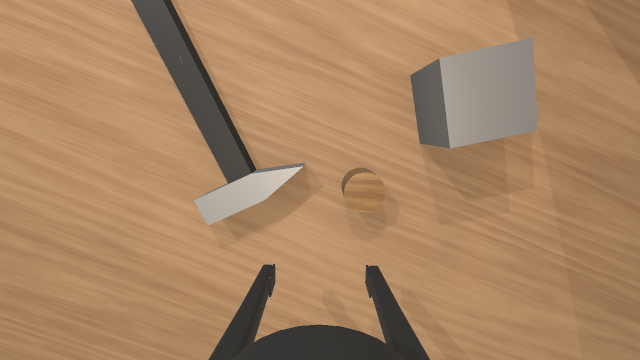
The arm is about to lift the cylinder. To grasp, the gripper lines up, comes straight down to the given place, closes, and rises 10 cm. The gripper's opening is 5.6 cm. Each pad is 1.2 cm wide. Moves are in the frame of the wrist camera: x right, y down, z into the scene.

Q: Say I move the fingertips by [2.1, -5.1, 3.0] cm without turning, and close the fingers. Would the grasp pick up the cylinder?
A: Yes.
